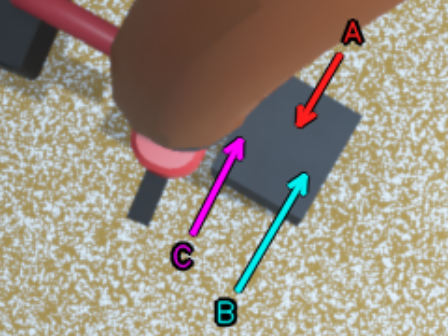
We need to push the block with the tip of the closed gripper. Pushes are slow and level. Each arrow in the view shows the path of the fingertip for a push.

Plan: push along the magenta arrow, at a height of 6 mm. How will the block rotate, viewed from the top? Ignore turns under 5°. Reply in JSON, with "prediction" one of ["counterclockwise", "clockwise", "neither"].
{"prediction": "clockwise"}
